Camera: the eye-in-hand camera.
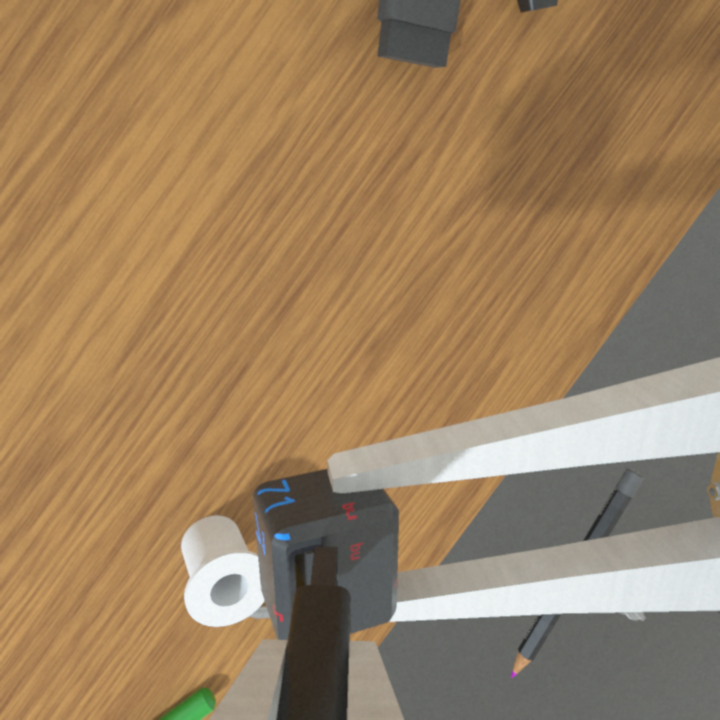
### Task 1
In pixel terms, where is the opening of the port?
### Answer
[307, 577]
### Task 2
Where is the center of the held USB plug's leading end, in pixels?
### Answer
[326, 571]
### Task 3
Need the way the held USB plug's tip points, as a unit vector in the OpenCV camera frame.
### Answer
[0.00, -0.36, 0.93]
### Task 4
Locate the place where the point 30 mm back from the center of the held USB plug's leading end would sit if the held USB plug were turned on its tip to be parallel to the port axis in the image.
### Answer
[389, 702]
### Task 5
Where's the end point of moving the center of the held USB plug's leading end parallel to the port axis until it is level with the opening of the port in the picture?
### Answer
[322, 563]
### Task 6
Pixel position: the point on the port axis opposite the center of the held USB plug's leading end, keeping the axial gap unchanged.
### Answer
[311, 585]
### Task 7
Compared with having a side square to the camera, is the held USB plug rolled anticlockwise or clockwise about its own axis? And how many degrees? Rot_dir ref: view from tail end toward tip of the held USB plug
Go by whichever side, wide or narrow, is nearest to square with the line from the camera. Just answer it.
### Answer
Anticlockwise, 3.8°
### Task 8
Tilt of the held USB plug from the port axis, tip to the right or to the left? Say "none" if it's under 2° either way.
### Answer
Right
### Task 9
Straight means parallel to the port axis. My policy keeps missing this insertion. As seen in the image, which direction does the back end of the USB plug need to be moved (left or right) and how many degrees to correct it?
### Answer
Right, 19.6 degrees
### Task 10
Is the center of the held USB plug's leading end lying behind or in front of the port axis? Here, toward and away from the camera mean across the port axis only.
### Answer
In front
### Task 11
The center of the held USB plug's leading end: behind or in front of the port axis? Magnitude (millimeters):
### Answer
In front, 1.3 mm
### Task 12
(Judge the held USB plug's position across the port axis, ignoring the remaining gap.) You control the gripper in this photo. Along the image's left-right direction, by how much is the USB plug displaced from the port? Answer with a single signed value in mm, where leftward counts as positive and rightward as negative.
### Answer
-3.6 mm
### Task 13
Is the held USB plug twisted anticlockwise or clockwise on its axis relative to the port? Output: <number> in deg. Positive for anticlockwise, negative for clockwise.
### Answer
-1.7
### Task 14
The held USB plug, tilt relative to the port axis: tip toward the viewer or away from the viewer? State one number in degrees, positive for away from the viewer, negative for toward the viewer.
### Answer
+9.3
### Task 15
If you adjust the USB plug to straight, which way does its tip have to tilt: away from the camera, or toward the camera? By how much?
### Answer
Toward the camera, 9.3 degrees
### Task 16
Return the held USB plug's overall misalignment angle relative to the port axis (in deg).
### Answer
21.6°
